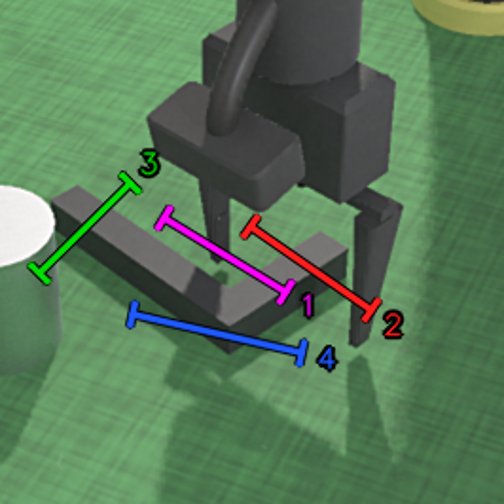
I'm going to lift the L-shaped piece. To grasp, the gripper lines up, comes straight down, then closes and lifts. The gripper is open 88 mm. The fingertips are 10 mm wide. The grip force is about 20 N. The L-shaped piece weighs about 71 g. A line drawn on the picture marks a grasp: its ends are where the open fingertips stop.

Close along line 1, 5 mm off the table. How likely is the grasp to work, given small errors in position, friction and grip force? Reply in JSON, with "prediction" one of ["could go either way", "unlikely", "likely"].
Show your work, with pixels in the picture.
Open fingertips: (164, 217) and (285, 292)
Way in: a finger hits the L-shaped piece at (294, 268).
Answer: {"prediction": "unlikely"}
